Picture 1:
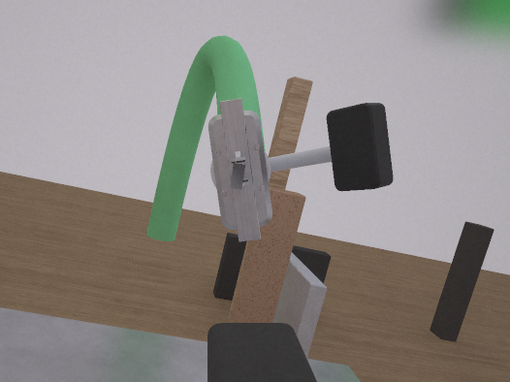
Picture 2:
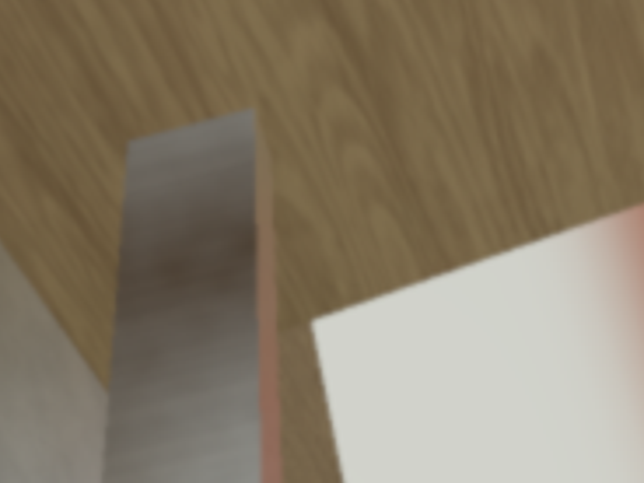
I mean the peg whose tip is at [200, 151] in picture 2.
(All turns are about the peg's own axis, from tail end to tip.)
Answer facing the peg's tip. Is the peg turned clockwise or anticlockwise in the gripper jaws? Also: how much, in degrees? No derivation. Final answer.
16.2° clockwise
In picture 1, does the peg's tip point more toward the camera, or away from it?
Toward
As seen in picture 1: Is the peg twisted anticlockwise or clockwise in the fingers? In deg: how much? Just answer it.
16.2° clockwise
